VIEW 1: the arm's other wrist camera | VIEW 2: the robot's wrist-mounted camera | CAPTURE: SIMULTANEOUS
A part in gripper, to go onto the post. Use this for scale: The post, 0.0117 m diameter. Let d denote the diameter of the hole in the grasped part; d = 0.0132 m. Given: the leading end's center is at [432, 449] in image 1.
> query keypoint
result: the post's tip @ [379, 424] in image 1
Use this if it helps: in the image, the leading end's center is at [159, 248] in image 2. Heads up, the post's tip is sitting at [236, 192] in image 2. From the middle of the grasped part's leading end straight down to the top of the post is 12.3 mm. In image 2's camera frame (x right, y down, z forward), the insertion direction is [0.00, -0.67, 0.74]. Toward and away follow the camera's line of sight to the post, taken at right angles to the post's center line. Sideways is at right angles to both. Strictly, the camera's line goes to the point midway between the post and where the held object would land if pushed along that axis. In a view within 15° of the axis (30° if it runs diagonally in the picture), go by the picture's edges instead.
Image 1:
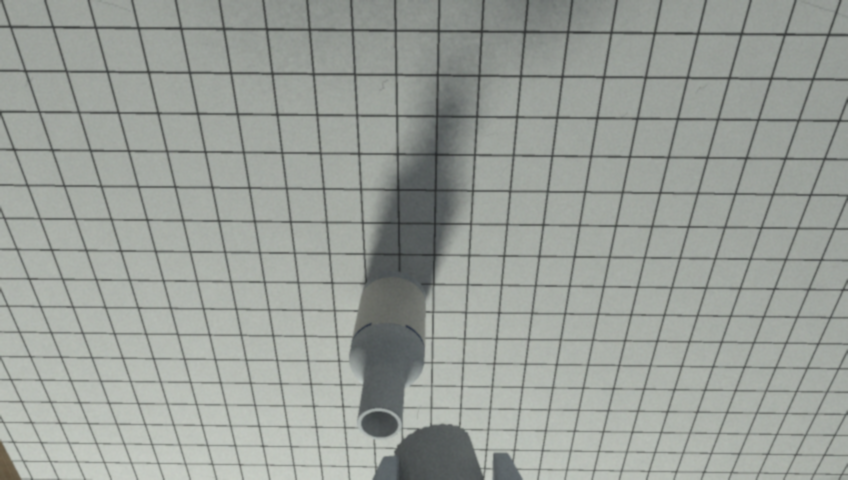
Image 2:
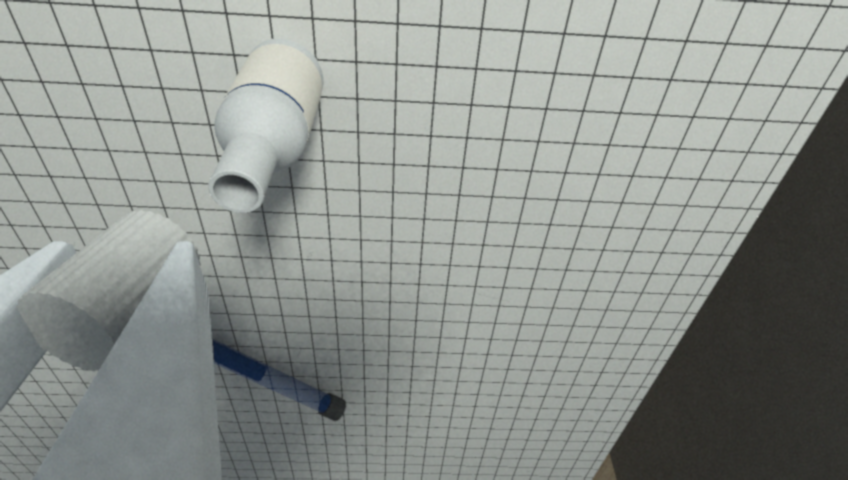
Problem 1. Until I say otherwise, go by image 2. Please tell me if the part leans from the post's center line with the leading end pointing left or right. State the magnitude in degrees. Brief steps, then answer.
Leading end at [159, 248]
20 mm back along its center line: [89, 313]
If it were straight, that would be at [118, 324]
The difference has a component of 32.2 px left
At about 6.29 px/mm, that's 32.2 / 6.29 = 5.1 mm
Its rear end leans asin(5.1 / 20) = 15° that way, so its leading end points right
Answer: 15° right

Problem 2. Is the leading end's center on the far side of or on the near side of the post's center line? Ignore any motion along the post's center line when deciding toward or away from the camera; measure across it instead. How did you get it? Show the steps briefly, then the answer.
Image 2: leading end at [159, 248], post at [236, 192]
Image 1: leading end at [432, 449], post at [379, 424]
Let g be the gap along the axis, d the offset away from image 2's camera, and s the offset to the right in image 2
s ≈ -8.8 mm
In image 2 it looks 16.5 mm out along the axis: 0.66 g + 0.75 d + 0.04 s = 16.5
In image 1 it looks 4.3 mm out along the axis: 0.74 g - 0.62 d - 0.27 s = 4.3
Solving: g = 12.3 mm, d = 11.6 mm
Answer: Far side

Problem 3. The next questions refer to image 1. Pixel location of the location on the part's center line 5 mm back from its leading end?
[437, 468]

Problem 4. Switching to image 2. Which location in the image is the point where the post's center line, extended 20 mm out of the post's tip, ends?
[208, 256]

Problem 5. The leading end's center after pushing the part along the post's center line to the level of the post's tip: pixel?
[179, 210]

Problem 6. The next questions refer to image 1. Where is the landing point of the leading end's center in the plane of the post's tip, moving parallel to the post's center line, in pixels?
[432, 409]

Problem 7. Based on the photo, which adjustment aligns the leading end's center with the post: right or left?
Left

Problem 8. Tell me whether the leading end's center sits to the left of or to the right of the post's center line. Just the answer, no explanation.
Right
